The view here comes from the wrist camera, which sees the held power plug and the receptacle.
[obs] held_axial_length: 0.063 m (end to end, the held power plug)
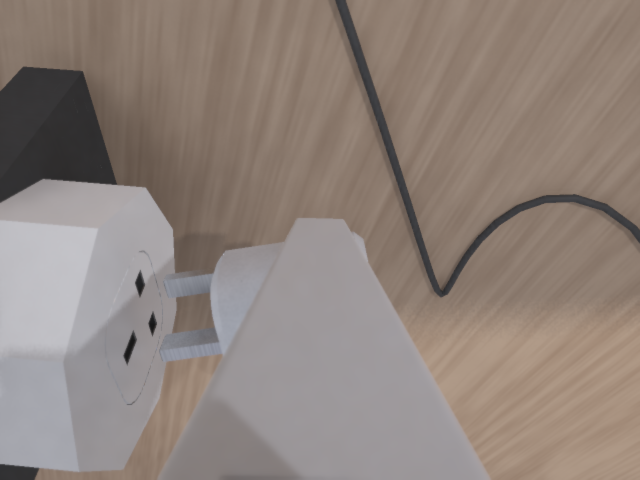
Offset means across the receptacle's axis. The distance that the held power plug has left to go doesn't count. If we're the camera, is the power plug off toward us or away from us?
toward us
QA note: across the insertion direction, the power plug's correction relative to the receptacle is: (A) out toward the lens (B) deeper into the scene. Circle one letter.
B
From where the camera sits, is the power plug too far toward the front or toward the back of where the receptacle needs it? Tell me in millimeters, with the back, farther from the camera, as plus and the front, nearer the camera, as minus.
-11.1 mm
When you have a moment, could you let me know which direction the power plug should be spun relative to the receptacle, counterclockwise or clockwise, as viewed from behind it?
Counterclockwise
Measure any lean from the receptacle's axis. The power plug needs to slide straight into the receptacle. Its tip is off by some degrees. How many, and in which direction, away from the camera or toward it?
3 degrees, away from the camera.
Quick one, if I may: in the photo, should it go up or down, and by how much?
Up, 0.8 mm
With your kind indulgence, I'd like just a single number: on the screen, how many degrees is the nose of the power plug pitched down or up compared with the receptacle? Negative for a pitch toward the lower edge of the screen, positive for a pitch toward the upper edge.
-13°
